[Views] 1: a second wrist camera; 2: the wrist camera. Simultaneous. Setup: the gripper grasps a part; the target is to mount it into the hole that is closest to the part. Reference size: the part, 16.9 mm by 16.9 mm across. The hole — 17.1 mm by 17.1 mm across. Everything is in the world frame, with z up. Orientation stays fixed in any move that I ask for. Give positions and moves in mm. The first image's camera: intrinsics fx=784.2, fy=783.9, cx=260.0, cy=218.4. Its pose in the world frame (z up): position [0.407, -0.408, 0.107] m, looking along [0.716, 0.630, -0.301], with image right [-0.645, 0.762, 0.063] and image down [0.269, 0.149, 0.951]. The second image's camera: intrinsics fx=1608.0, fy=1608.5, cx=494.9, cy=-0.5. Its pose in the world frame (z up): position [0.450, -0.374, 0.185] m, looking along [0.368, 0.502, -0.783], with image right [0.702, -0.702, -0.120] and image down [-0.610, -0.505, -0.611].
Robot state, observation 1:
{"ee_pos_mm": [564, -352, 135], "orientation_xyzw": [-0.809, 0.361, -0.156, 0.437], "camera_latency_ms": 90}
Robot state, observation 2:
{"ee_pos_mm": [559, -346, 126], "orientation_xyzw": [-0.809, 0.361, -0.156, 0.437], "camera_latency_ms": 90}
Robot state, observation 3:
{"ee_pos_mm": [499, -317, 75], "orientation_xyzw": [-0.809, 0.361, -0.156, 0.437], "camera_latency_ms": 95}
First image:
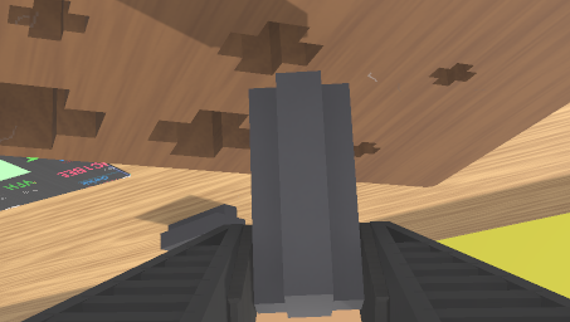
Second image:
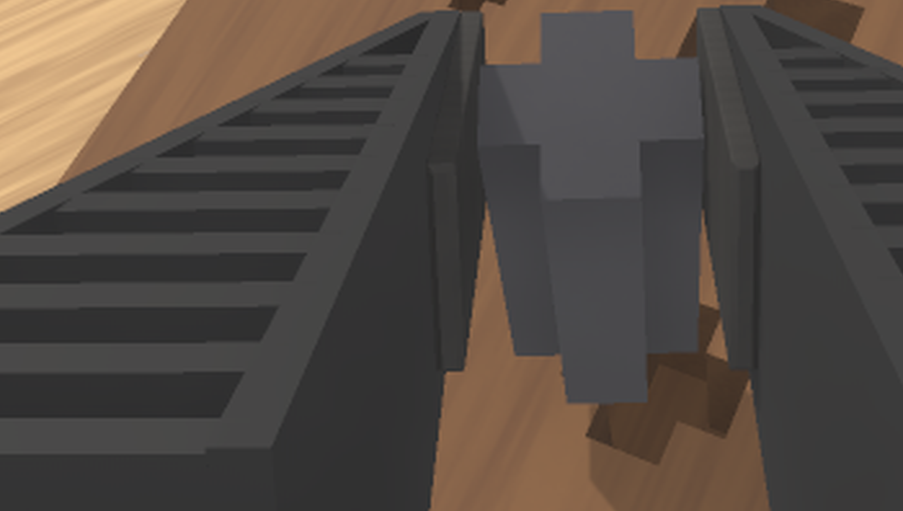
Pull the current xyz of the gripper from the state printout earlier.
[499, -317, 75]

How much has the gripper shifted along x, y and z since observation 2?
[-60, 29, -51]

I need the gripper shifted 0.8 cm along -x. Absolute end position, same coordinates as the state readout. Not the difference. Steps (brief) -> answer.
Now at [499, -317, 75]
Move by [-8, 0, 0]
x: 499 - 8 = 491
y: -317 + 0 = -317
z: 75 + 0 = 75
=> [491, -317, 75]
